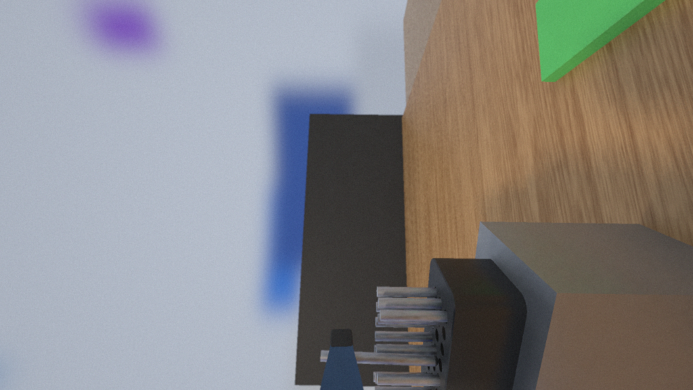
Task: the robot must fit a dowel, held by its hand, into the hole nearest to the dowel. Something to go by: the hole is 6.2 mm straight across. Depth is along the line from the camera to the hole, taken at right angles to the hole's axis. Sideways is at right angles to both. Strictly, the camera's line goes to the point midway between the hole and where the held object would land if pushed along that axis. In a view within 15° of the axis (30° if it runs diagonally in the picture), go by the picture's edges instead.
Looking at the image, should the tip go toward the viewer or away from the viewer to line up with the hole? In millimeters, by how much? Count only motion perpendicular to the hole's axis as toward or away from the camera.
toward, 2 mm
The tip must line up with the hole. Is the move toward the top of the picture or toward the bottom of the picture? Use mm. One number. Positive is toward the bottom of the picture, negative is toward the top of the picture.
2
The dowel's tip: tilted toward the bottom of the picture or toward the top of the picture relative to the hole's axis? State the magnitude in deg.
down, 1 degree
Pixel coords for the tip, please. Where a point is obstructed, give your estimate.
(438, 361)
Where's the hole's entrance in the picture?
(440, 365)
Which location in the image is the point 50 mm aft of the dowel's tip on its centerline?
(342, 356)
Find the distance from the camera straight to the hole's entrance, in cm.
18.5 cm
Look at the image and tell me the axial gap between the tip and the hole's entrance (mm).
0 mm
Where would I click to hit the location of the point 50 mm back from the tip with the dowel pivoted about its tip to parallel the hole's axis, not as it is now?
(342, 359)
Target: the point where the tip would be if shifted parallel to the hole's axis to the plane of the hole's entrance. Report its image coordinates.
(438, 361)
